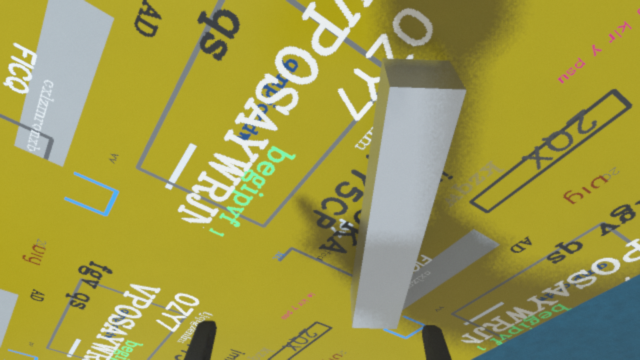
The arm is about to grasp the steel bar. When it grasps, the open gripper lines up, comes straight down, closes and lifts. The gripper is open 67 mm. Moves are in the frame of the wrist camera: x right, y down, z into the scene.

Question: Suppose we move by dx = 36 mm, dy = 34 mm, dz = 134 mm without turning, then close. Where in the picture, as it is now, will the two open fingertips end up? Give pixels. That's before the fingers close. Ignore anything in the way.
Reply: (323, 301) and (424, 303)

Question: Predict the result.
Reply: It swings in the fingers, since they grip too far from its center of mass.

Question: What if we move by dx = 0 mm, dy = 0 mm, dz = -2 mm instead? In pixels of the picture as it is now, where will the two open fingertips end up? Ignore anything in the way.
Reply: (214, 326) and (423, 330)

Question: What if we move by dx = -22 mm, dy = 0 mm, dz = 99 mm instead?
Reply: (223, 261) and (339, 264)

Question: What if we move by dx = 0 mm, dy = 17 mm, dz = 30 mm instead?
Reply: (235, 339) and (402, 342)

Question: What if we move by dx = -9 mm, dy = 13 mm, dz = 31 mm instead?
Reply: (213, 328) and (380, 331)

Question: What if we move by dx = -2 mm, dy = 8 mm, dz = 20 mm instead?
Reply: (223, 327) and (402, 330)

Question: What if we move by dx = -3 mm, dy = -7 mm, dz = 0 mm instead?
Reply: (206, 303) and (412, 307)

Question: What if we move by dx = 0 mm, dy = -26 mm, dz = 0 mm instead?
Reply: (216, 244) and (422, 249)
